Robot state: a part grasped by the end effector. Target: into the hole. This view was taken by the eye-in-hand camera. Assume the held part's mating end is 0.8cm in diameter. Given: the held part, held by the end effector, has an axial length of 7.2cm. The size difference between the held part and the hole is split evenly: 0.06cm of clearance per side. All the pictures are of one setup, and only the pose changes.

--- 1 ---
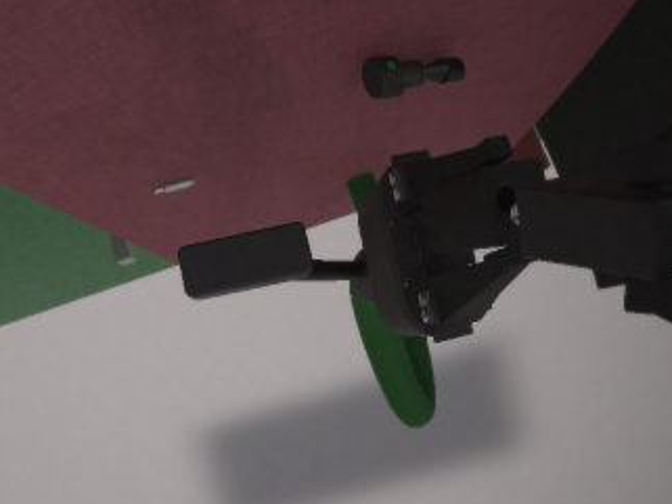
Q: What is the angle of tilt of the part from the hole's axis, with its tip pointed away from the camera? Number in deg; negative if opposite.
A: 2

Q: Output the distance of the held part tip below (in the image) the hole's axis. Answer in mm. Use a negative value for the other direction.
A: 5.6

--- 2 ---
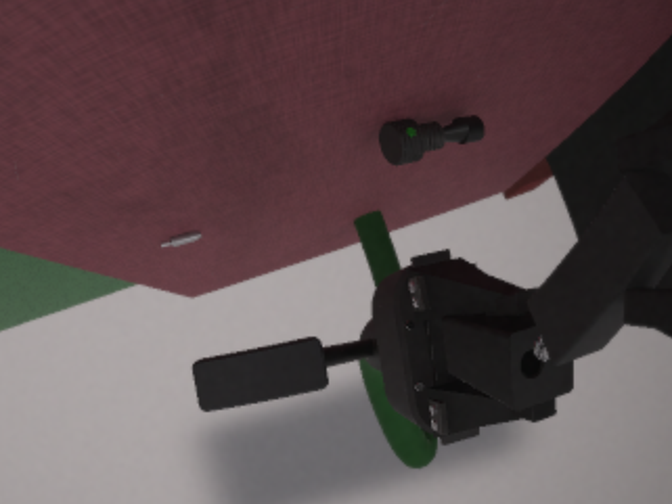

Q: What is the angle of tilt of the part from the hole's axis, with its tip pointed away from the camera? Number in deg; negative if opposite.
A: 16

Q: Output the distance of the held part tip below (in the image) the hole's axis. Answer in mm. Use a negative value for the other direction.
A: -5.2

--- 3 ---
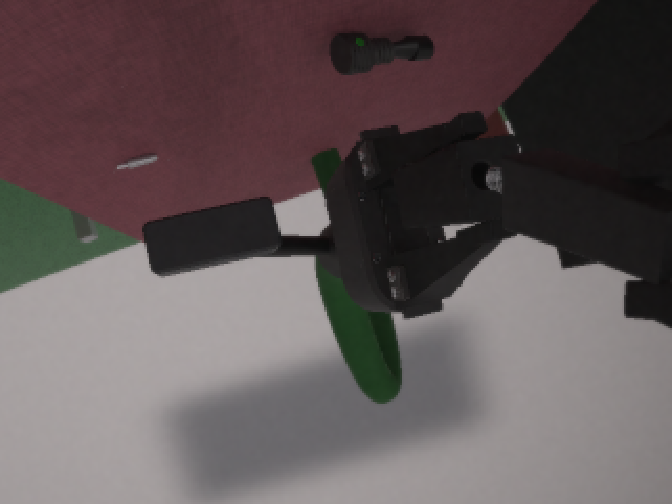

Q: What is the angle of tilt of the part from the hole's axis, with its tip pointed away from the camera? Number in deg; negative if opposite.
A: -2

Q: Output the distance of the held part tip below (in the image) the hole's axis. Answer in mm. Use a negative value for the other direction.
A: 1.9

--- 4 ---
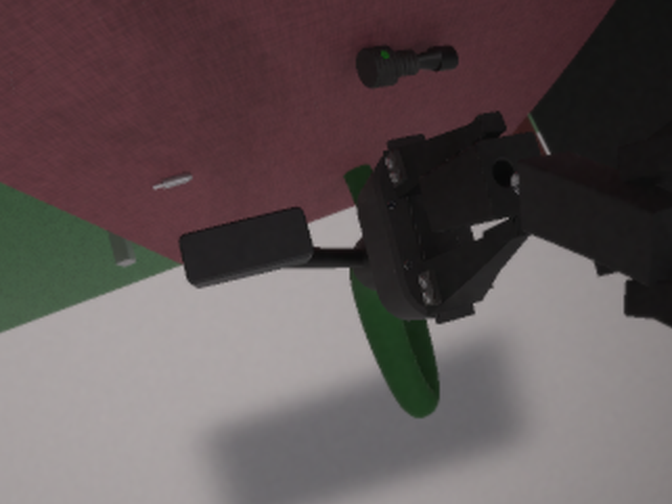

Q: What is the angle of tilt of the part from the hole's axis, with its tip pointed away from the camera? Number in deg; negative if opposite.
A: 7

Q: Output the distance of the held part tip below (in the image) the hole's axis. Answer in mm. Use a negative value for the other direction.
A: 4.8
